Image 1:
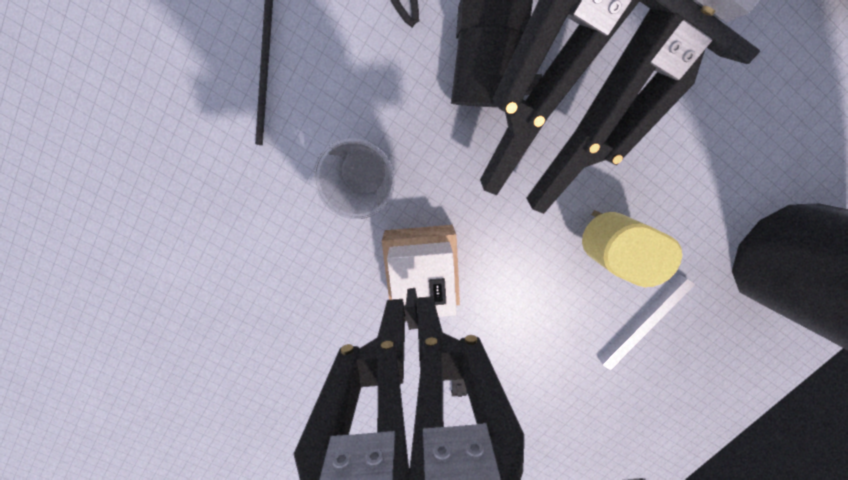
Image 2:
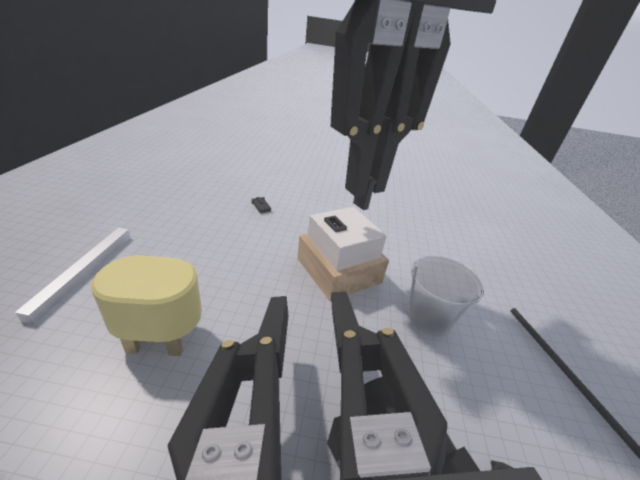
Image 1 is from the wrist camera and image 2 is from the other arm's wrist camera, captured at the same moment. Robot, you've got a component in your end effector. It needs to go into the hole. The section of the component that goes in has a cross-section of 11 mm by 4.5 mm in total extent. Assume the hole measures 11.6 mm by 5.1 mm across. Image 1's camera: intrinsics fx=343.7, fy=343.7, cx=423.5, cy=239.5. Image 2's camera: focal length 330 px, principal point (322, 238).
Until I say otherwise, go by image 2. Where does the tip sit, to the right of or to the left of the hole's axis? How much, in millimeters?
right, 14 mm
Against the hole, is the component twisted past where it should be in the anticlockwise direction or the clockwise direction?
anticlockwise
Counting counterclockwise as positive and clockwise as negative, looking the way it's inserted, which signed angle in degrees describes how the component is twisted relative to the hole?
5.3°
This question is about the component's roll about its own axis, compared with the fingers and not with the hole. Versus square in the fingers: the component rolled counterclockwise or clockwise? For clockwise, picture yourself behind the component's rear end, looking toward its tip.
counterclockwise
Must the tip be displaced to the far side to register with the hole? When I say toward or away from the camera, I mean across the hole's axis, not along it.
no
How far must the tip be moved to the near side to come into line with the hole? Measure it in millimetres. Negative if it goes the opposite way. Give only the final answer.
4
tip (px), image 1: (413, 296)
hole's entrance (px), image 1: (437, 292)
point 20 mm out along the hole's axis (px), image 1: (440, 310)
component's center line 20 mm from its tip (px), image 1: (411, 317)
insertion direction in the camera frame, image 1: [-0.03, -0.32, 0.95]
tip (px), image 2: (360, 206)
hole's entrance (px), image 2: (335, 222)
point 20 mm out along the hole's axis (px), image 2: (339, 195)
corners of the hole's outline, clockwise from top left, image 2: (327, 218), (334, 217), (343, 226), (336, 227)
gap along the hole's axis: 13 mm
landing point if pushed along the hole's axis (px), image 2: (356, 222)
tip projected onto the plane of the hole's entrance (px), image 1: (413, 286)
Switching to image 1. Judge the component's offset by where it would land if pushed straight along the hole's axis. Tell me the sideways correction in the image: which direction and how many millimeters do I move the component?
Right, 14 mm
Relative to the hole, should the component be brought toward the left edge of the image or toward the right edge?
It should be brought toward the right edge.
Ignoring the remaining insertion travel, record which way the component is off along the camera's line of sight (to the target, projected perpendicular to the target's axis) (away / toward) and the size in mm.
Toward, 5 mm
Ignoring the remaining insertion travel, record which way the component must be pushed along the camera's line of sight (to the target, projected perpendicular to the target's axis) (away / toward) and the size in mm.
Away, 5 mm
